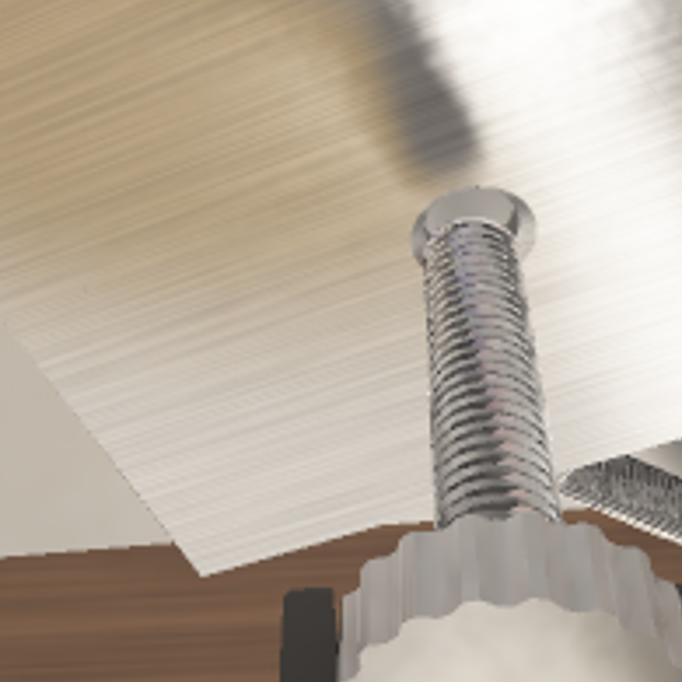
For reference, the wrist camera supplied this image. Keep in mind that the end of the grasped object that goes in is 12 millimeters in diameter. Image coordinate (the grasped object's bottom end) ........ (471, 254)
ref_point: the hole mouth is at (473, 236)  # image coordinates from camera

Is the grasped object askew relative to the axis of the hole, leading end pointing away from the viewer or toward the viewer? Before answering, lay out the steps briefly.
If it were straight, the grasped object would be seen about 41° from end-on
It's seen about 35° from end-on
Its tail end leans 41 - 35 = 6° toward the viewer, so its leading end points away from the viewer
Answer: away

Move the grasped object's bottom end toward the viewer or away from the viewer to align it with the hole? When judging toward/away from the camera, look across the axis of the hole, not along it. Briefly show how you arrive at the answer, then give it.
Leading end at (471, 254), hole at (473, 236)
Gap along the axis ≈ 11.3 mm
Pushed straight in, it lands at (458, 197)
Its miss has a component of 40.9 px toward the viewer
Scale that way ≈ 5.89 px/mm
Offset = 40.9 / 5.89 = 6.9 mm
Answer: away

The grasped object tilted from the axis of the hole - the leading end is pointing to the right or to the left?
right

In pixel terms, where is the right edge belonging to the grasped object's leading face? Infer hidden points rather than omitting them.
(518, 246)

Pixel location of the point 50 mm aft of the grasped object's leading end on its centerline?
(504, 581)

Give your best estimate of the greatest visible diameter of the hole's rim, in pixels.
97 px

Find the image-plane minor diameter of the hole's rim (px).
73 px
